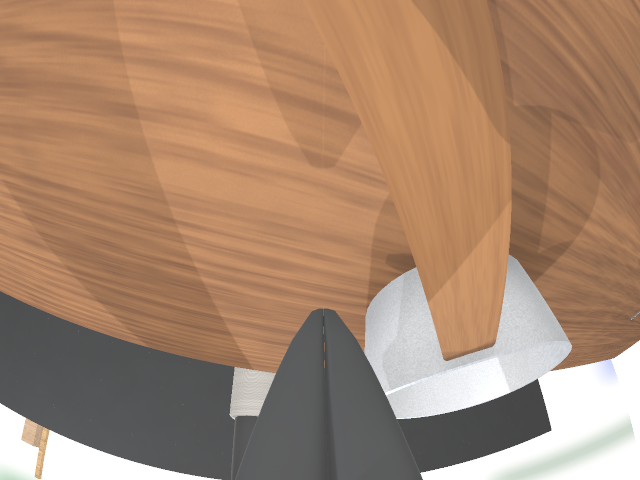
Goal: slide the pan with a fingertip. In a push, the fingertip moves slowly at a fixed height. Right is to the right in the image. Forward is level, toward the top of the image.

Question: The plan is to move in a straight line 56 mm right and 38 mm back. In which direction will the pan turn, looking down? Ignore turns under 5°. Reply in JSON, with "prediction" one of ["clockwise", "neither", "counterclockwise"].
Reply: {"prediction": "neither"}

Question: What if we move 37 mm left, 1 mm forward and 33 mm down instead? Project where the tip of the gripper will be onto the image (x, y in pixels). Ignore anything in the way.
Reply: (241, 248)

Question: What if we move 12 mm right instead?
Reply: (353, 311)

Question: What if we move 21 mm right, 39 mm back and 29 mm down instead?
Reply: (359, 302)

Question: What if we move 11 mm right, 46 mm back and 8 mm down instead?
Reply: (343, 342)

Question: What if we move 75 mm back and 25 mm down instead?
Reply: (321, 337)

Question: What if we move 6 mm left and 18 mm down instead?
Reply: (307, 275)

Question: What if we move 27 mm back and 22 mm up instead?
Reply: (323, 387)
